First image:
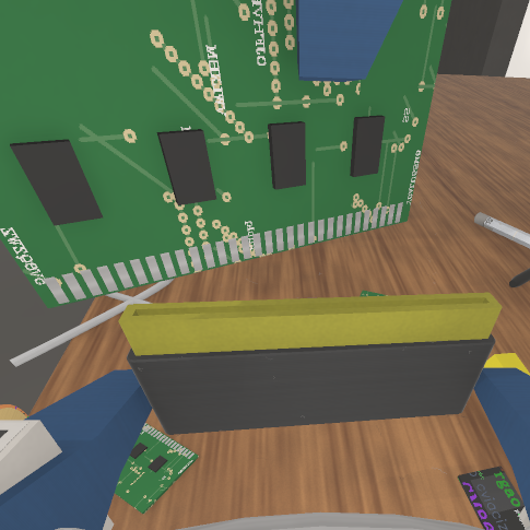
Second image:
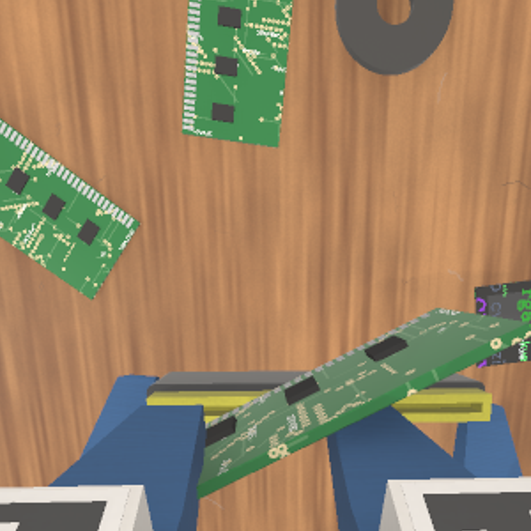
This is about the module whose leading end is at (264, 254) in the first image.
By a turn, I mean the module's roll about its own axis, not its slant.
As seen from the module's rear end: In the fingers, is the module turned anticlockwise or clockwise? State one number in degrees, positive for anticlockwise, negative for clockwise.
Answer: +26
